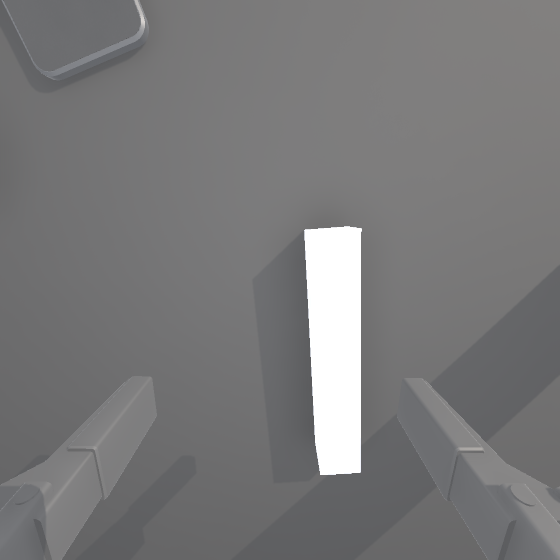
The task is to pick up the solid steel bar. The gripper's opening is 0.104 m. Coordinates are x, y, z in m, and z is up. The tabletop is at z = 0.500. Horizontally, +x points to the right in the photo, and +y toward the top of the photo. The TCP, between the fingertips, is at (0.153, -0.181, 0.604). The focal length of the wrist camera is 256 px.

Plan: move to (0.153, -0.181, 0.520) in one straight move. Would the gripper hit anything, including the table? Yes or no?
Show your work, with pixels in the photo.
Path of the gripper's tip: (277, 397) to (278, 319)
Height above the table: 0.104 m to 0.020 m
After 0.073 m, a finger hits the solid steel bar at (360, 339).
Answer: Yes
